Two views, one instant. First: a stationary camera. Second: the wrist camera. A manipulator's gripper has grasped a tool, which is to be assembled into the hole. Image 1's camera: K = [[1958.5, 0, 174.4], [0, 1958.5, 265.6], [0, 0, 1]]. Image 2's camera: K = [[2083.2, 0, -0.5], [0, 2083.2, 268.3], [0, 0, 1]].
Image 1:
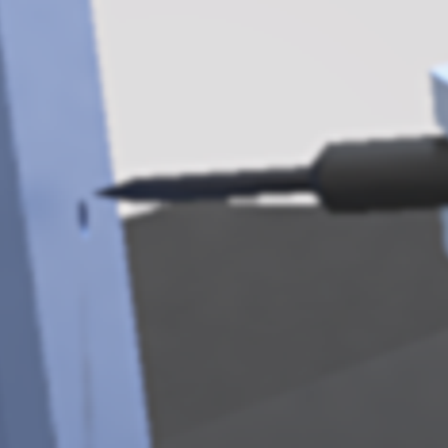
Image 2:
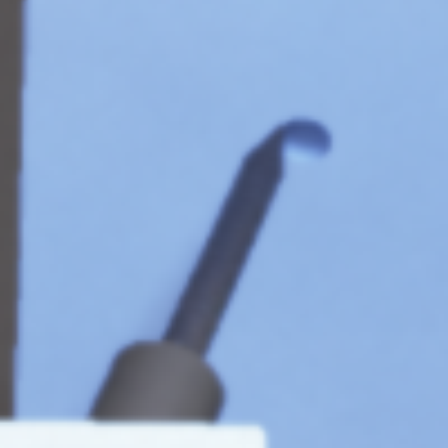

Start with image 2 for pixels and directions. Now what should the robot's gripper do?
Swing the tool's rear end 8 deg to the right, pivoting on its leading end. Shift the tool 2 mm to the right and 3 mm away from the viewer. Then slide it straight in.
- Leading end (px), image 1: (95, 193)
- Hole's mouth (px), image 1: (83, 217)
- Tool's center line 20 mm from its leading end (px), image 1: (248, 183)
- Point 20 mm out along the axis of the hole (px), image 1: (239, 203)
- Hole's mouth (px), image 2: (304, 140)
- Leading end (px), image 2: (281, 126)
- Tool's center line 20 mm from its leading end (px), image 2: (210, 288)
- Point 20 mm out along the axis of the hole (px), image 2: (270, 306)
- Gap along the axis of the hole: 2 mm
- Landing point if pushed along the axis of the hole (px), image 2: (285, 107)
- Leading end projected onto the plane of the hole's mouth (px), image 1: (76, 195)

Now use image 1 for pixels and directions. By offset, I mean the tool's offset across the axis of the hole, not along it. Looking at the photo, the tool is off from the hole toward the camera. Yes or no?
Yes

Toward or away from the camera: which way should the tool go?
Away from the camera
